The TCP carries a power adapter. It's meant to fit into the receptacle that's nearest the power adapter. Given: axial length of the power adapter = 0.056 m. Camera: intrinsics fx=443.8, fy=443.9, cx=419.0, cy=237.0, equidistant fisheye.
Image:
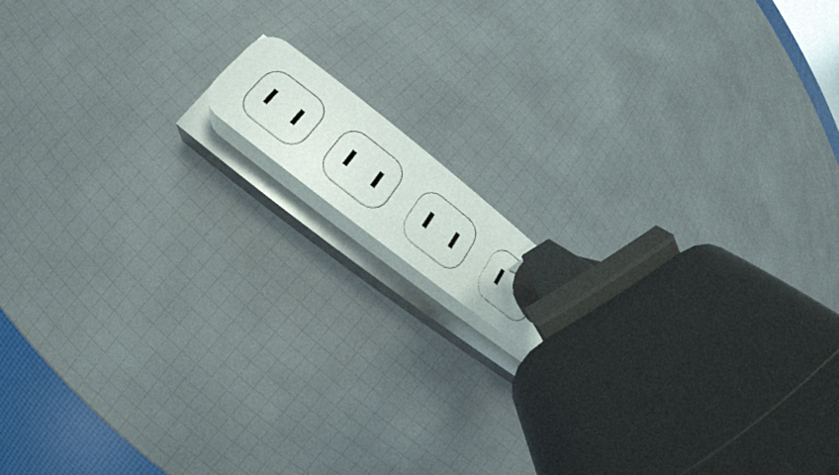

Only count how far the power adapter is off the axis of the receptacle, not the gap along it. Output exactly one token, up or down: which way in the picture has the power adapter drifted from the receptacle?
up

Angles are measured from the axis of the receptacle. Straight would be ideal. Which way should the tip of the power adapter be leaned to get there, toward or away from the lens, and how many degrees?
Toward the lens, 6.8°

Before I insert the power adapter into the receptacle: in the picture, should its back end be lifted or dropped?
Lifted

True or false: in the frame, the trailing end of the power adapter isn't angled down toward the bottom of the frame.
False

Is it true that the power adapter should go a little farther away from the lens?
No

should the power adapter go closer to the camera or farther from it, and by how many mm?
closer to the camera, 2 mm

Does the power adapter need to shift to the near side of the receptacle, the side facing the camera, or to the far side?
near

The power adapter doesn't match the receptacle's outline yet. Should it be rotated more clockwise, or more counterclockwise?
It should be rotated more counterclockwise.
